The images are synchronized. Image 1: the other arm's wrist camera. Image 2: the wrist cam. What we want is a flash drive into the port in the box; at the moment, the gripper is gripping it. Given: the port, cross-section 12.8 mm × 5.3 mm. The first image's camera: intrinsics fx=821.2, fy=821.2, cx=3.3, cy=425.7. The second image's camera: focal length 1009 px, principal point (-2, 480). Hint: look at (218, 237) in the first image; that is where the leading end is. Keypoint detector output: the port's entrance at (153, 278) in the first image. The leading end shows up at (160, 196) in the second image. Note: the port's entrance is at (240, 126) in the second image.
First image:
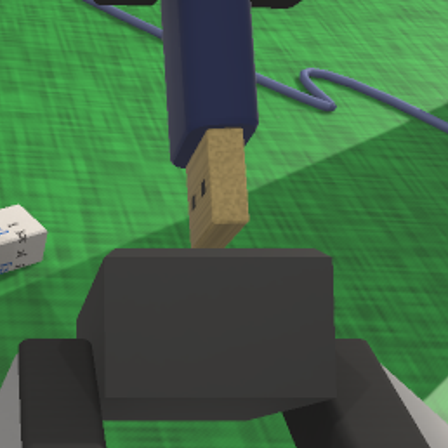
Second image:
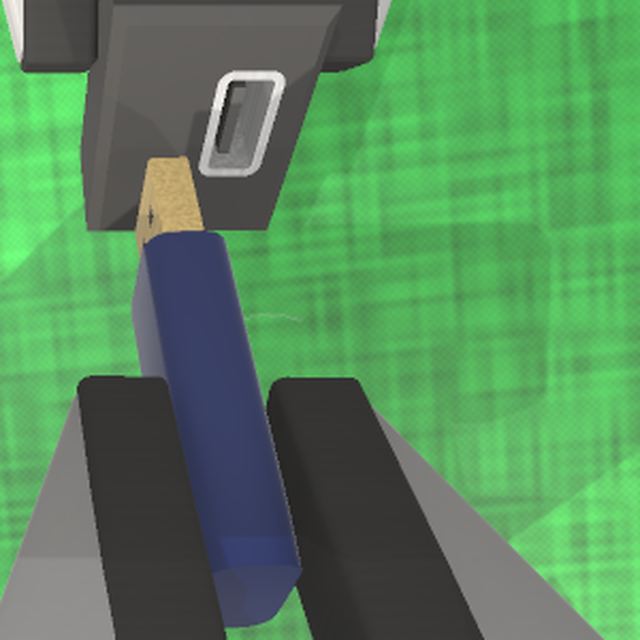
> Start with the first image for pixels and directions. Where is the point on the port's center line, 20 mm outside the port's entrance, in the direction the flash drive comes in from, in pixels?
(151, 120)
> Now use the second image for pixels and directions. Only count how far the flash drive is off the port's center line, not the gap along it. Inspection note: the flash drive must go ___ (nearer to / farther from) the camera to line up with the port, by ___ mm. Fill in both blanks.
Nearer to, 1.5 mm
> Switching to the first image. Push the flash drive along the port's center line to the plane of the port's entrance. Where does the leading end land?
(219, 287)
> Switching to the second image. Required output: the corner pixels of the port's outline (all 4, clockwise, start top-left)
(228, 79), (276, 79), (250, 168), (207, 169)
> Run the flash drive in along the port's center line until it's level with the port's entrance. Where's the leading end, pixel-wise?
(154, 157)
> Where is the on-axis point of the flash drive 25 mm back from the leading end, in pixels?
(194, 369)
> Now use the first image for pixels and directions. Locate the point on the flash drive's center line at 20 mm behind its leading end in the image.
(208, 88)
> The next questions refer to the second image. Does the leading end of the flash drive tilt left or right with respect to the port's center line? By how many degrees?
2.3° left
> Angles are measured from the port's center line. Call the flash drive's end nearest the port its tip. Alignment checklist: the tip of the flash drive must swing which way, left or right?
right
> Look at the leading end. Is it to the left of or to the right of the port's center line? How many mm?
10.2 mm left
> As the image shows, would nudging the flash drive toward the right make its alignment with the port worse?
No
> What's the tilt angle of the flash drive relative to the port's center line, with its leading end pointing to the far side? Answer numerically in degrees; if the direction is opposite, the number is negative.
-1.2
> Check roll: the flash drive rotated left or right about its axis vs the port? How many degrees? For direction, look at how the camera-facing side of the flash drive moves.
0.0°
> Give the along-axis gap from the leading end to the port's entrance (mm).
6.5
